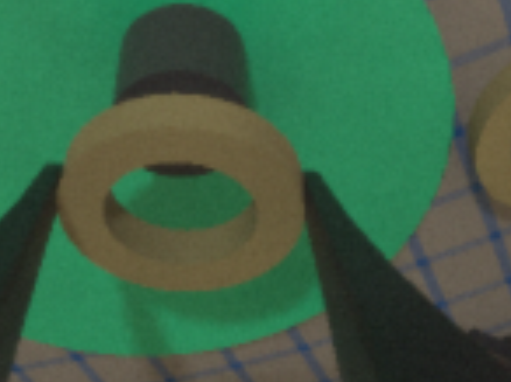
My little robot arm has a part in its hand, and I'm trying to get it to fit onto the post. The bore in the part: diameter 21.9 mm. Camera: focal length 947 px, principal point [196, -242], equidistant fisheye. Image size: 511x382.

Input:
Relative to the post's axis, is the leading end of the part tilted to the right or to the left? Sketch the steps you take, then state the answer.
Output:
Leading end at [182, 181]
10 mm back along its center line: [178, 230]
If it were straight, that would be at [181, 228]
The difference has a component of 2.7 px to the left
At about 7.25 px/mm, that's 2.7 / 7.25 = 0.4 mm
Its rear end leans asin(0.4 / 10) = 2° that way, so its leading end points to the right
=> right

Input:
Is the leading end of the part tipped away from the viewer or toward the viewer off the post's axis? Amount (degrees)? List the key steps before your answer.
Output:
If it were straight, the part would be seen about 42° from end-on
It's seen about 45° from end-on
Its rear end leans 45 - 42 = 3° away from the viewer, so its leading end points toward the viewer
=> toward, 3°

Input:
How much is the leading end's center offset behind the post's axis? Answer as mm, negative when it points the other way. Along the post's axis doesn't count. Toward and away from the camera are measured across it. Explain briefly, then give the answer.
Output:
Leading end at [182, 181], post at [180, 126]
Gap along the axis ≈ 3.1 mm
Pushed straight on, it lands at [183, 168]
Its miss has a component of 41.8 px away from the viewer
Scale that way ≈ 5.09 px/mm
Offset = 41.8 / 5.09 = 8.2 mm
=> +8.2
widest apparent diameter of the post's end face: 140 px
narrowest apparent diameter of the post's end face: 107 px
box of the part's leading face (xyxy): [64, 93, 301, 256]
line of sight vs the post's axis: 39°
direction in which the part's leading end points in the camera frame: [0.05, -0.33, 0.94]
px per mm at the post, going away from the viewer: 5.3
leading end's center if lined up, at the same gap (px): [179, 139]
